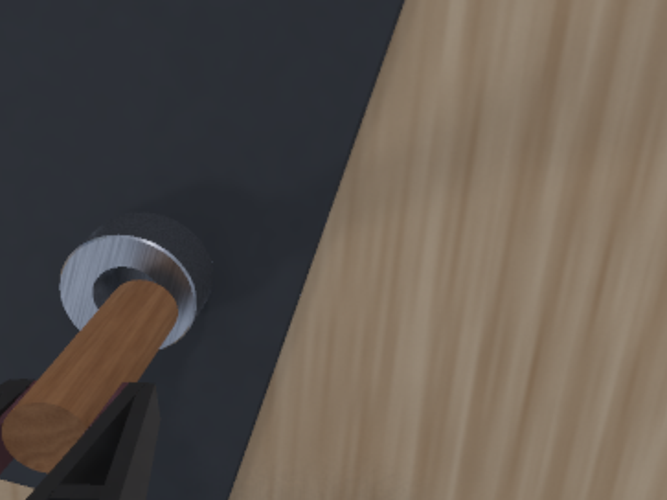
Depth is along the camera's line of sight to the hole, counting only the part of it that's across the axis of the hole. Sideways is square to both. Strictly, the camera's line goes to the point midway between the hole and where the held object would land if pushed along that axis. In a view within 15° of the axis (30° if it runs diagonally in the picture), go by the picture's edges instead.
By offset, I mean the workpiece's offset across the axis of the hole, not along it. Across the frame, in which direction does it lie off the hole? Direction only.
right
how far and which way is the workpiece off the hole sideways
3.8 mm right
